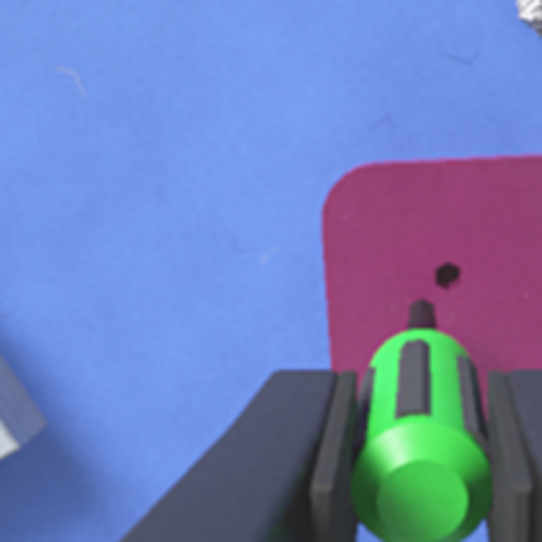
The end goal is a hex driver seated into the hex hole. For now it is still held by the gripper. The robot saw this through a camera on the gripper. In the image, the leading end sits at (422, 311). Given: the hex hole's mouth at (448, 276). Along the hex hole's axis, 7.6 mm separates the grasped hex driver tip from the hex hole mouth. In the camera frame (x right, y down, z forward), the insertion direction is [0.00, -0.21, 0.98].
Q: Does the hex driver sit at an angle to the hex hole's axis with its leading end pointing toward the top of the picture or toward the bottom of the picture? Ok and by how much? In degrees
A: 2° up
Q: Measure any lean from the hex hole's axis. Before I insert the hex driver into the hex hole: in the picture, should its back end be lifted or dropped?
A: Lifted
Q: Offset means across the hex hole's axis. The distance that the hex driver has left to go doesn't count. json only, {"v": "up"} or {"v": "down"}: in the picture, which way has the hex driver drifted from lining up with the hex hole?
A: {"v": "down"}
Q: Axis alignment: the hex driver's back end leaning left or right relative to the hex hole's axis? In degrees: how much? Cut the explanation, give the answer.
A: 0°
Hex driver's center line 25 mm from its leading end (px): (422, 351)
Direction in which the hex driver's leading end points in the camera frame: [0.00, -0.25, 0.97]
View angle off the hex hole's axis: 10°
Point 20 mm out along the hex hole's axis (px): (450, 297)
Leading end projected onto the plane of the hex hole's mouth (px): (422, 303)
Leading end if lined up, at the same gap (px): (449, 283)
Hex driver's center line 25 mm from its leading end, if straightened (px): (421, 344)
